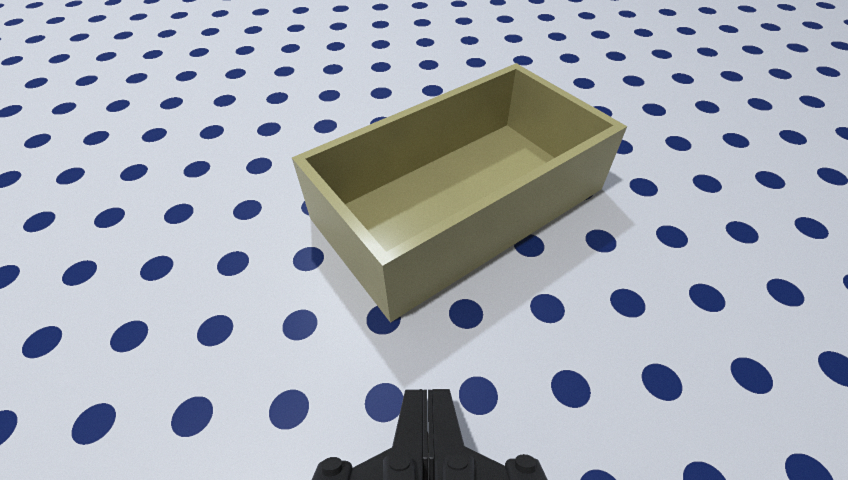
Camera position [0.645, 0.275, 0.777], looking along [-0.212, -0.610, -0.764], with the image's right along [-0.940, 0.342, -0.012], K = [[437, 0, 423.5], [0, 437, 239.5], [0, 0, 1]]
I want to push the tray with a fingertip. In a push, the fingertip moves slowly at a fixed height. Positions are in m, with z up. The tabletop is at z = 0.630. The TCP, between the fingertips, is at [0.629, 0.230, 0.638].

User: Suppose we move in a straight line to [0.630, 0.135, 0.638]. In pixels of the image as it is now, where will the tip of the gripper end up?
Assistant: [351, 206]

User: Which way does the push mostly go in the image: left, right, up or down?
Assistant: up

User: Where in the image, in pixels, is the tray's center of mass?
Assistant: [461, 182]

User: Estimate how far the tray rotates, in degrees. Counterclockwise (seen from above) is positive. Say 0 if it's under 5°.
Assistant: -34

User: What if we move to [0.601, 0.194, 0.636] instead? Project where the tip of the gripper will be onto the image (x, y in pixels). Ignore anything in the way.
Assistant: [463, 294]

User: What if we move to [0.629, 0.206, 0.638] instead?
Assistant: [404, 342]
